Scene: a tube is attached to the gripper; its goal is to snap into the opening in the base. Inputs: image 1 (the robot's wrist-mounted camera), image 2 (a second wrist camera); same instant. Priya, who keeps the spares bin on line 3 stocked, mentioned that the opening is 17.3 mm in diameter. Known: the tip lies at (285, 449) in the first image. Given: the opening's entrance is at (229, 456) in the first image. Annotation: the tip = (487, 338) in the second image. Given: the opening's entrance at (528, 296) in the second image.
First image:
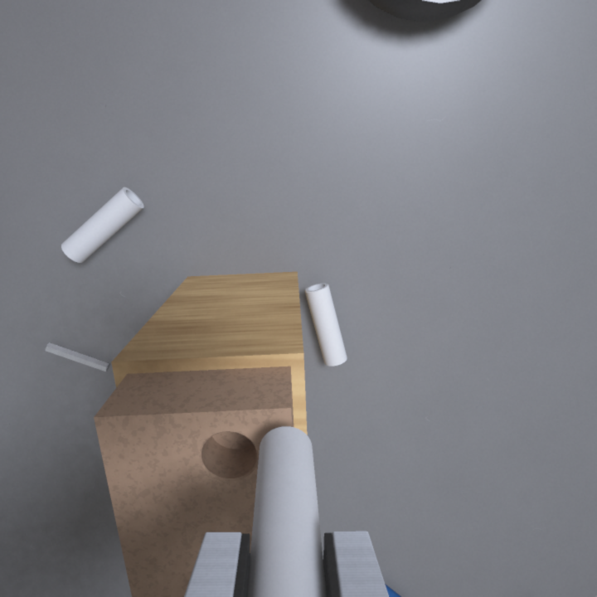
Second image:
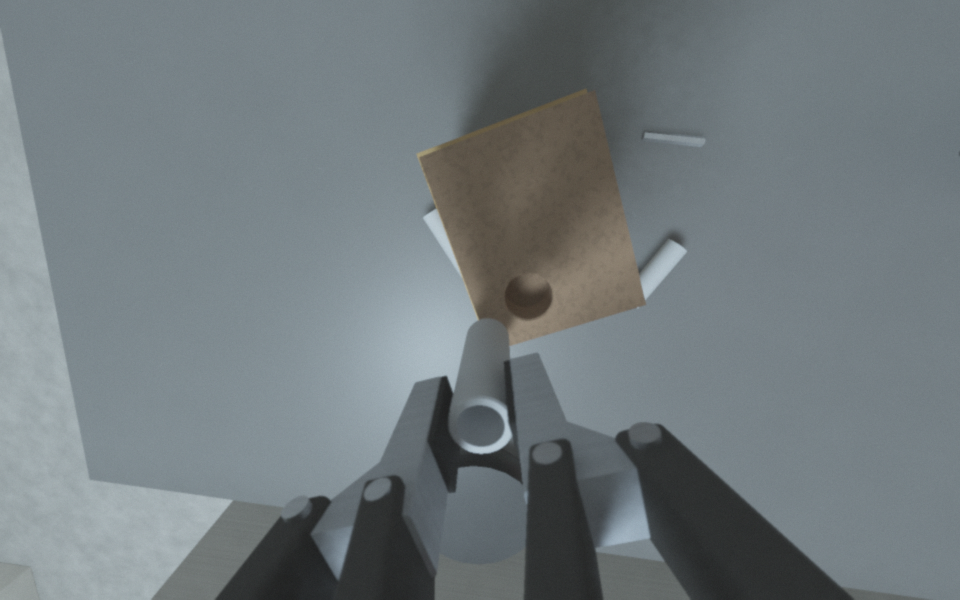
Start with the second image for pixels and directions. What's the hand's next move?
Move the tube 15.9 mm right and 11.6 mm towards the camera. Then guide it straight in.
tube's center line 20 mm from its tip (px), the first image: (286, 501)
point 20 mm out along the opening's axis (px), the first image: (219, 505)
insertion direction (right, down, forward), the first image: [-0.02, -0.30, 0.95]
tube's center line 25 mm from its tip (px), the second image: (485, 371)
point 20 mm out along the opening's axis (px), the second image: (533, 315)
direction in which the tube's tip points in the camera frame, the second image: [0.05, -0.29, 0.96]
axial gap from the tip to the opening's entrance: 7.9 mm
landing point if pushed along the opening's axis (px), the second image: (488, 330)
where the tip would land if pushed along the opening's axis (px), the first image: (286, 432)
